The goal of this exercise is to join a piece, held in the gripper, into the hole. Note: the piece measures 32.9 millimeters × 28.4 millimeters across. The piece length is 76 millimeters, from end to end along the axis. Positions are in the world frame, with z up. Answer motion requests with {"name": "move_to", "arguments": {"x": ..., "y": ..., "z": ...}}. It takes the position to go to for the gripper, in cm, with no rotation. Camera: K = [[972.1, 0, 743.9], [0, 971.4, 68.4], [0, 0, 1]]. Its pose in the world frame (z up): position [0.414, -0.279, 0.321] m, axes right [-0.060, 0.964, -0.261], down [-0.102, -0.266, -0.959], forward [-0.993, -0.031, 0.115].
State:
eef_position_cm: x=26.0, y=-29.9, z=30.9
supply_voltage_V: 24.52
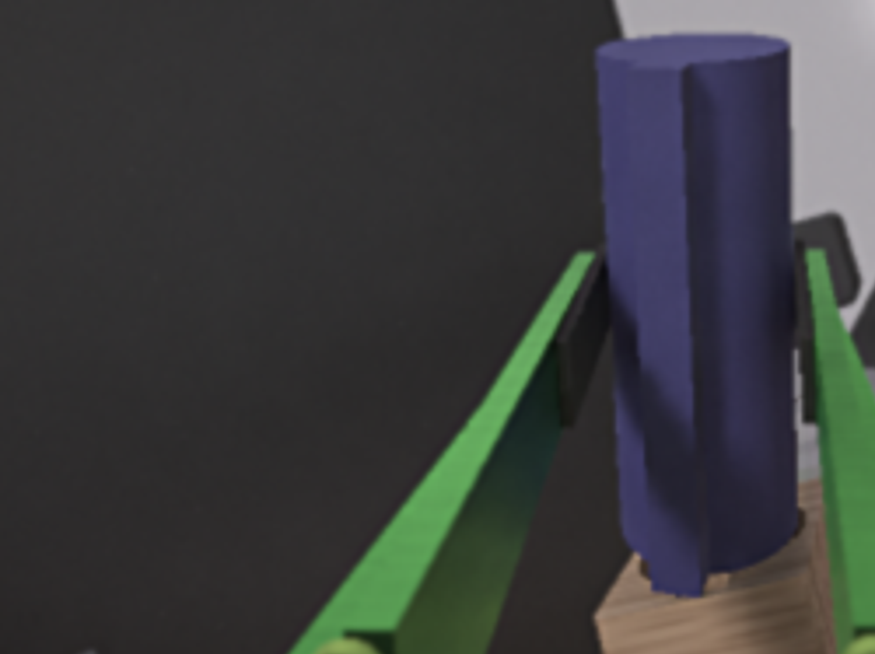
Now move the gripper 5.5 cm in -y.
{"name": "move_to", "arguments": {"x": 26.0, "y": -35.4, "z": 30.9}}
